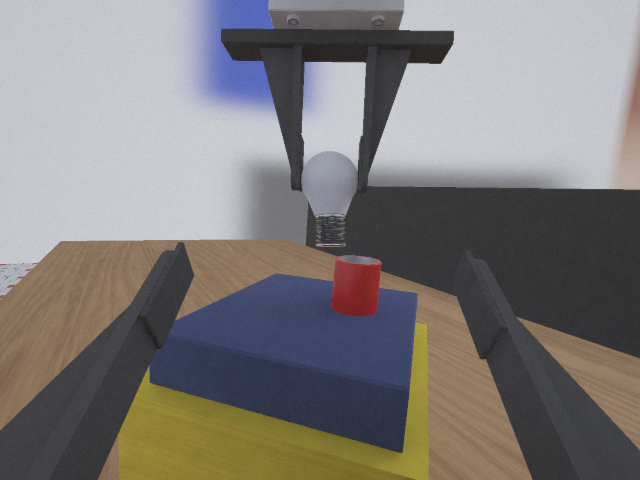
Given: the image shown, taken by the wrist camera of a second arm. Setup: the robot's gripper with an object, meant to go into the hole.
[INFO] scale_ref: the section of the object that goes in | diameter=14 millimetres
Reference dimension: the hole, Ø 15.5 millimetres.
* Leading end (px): x=330, y=246
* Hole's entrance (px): x=358, y=259
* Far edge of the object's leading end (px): x=331, y=247
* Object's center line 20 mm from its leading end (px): x=330, y=202
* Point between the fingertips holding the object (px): x=328, y=191
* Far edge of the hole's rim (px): x=357, y=256
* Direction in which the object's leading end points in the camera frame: [0.02, 1.00, -0.05]
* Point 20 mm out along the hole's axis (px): x=362, y=208
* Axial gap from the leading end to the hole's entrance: 1 mm
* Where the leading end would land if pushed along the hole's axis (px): x=330, y=249
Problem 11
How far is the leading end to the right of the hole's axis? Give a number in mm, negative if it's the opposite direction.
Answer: -12
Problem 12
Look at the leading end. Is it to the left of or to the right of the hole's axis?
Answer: Left
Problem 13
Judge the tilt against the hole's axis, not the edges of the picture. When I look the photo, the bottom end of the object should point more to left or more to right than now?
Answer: left
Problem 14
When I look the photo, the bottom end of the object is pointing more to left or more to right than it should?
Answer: right
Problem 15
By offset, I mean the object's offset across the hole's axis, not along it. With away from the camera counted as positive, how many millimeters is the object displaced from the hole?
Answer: 20 mm
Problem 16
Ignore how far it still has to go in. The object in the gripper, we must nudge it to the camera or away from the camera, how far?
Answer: To the camera, 20 mm.
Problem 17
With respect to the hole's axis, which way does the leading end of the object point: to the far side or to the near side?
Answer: Near side
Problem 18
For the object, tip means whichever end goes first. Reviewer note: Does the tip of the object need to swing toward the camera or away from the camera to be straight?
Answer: The tip needs to swing 11° away from the camera.
